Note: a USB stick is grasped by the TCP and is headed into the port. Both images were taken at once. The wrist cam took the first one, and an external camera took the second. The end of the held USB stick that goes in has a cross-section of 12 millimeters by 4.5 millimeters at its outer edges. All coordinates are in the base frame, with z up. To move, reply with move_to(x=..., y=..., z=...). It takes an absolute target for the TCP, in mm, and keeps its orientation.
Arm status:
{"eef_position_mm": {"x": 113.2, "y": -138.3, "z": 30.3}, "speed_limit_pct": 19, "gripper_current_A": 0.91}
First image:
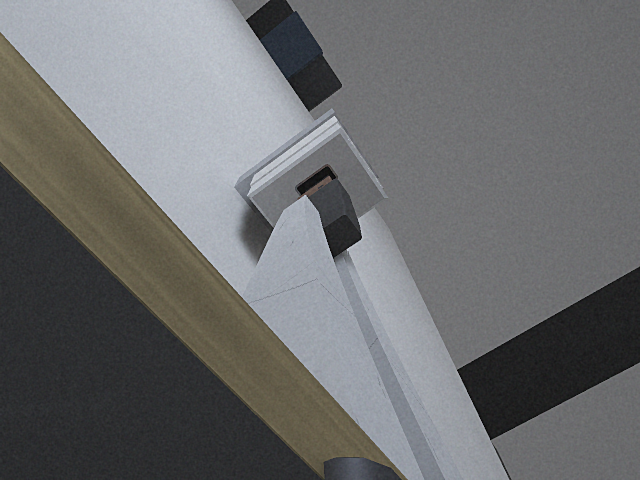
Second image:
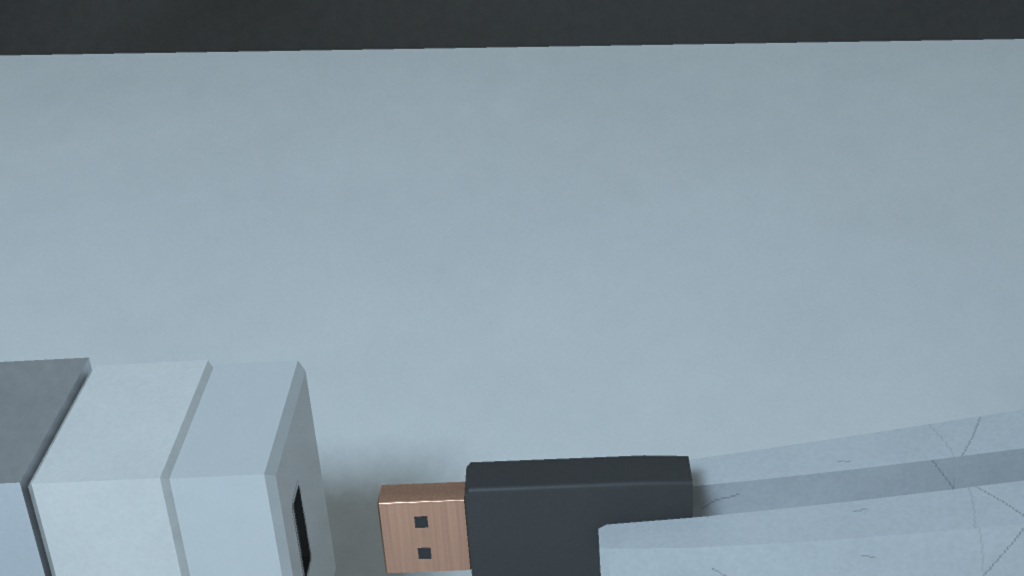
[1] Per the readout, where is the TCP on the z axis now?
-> 30.3 mm
